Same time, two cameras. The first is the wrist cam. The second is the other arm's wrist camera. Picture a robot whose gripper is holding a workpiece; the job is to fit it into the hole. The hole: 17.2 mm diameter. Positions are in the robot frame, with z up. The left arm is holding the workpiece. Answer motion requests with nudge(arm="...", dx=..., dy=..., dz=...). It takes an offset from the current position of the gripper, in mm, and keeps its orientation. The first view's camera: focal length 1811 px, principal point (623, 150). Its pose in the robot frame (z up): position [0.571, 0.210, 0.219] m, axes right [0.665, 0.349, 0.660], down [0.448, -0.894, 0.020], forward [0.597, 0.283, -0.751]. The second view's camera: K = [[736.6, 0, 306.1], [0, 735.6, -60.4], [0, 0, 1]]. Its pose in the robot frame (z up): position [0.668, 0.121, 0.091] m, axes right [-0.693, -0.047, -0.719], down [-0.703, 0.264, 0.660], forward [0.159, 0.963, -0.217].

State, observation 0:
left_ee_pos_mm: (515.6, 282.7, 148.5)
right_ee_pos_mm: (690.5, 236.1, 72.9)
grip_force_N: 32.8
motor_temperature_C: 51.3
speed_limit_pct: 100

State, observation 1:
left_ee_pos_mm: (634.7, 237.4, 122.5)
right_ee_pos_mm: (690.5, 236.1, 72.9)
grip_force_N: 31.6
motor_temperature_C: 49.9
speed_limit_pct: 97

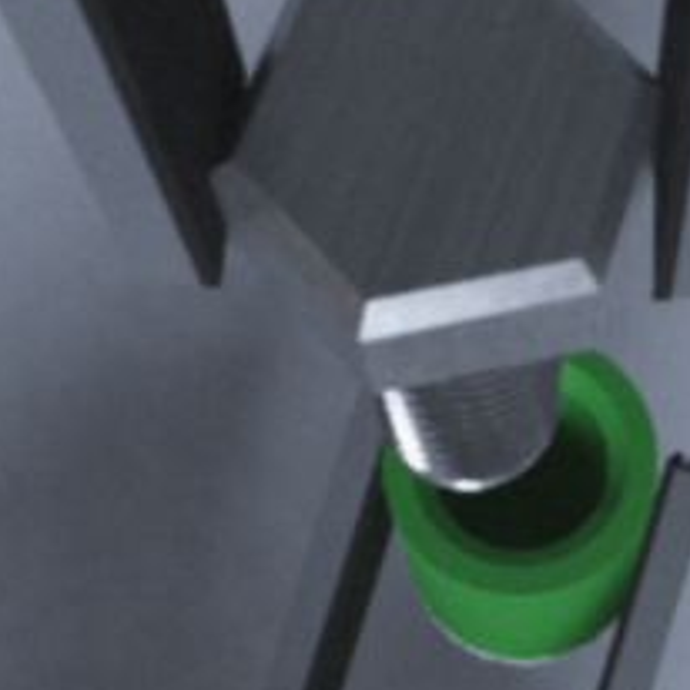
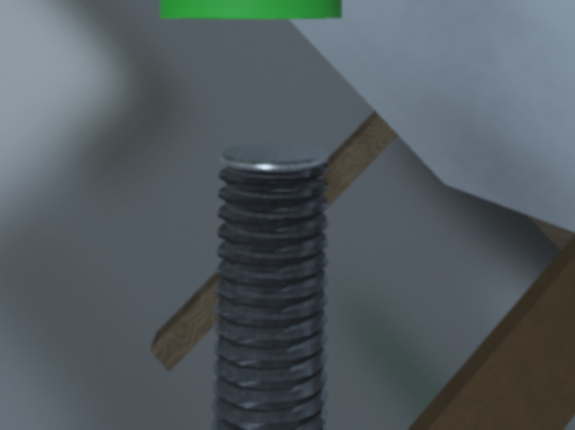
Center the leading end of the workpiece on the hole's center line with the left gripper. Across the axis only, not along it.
nudge(arm="left", dx=2.6, dy=2.3, dz=2.2)

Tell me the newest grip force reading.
31.6 N
